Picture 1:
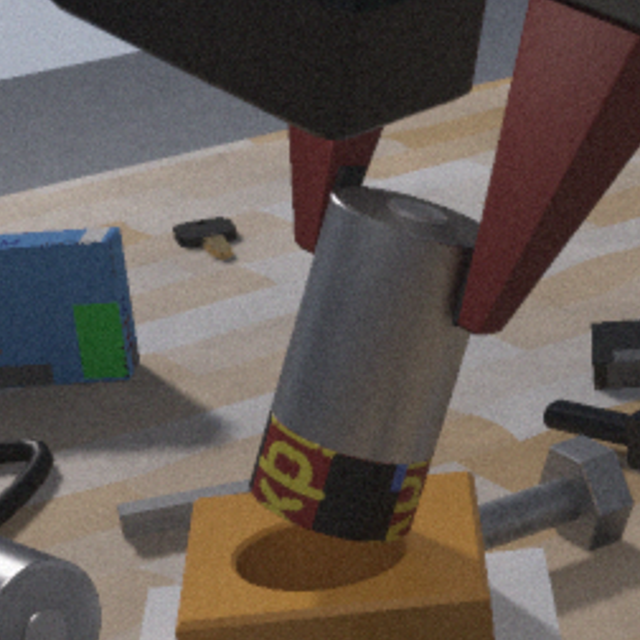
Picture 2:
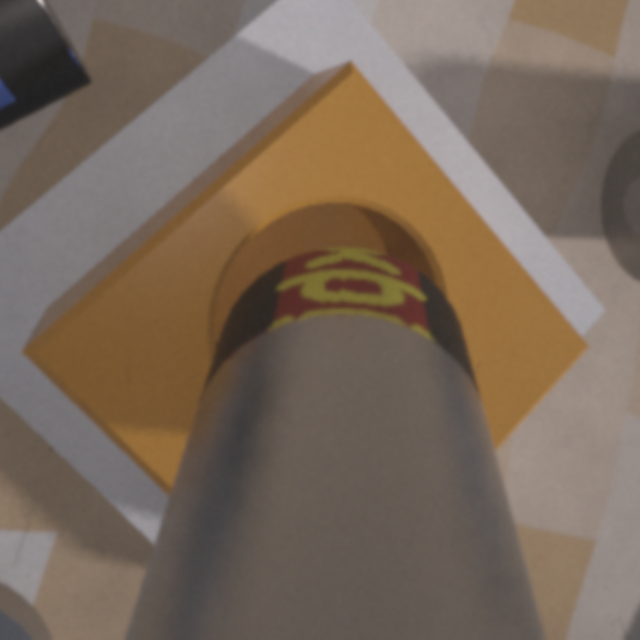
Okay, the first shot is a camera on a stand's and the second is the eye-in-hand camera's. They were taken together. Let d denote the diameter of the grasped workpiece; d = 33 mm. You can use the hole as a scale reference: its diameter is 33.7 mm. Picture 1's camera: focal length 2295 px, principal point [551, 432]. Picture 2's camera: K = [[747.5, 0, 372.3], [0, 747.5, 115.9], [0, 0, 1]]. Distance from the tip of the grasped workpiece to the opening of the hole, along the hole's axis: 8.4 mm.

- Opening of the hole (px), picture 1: [320, 550]
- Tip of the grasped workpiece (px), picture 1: [330, 506]
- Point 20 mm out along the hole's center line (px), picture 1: [309, 457]
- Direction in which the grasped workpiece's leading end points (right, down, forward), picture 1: [-0.30, 0.91, 0.29]
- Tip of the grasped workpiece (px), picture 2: [342, 360]
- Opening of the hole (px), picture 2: [333, 319]
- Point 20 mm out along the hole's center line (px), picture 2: [373, 360]
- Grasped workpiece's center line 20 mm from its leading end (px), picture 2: [340, 467]
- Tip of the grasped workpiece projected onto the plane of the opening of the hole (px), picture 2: [328, 343]
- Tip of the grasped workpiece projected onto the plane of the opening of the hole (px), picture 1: [334, 545]

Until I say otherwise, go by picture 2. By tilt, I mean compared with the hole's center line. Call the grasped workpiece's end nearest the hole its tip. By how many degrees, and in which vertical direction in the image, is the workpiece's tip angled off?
16° up

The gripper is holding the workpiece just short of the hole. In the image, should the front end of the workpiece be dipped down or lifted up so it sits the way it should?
down

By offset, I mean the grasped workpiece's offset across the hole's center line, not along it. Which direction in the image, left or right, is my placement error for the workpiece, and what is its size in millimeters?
Left, 0.8 mm

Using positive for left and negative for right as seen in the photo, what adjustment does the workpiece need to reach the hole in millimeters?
-0.8 mm

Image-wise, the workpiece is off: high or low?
Low

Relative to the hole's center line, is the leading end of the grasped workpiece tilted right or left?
Right

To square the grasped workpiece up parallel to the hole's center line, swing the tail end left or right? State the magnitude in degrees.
14° right

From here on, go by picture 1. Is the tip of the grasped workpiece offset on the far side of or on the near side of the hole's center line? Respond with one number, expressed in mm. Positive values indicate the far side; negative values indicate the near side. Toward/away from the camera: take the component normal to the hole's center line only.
+1.8

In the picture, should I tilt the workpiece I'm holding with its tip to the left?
No

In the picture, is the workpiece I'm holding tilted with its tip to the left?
Yes
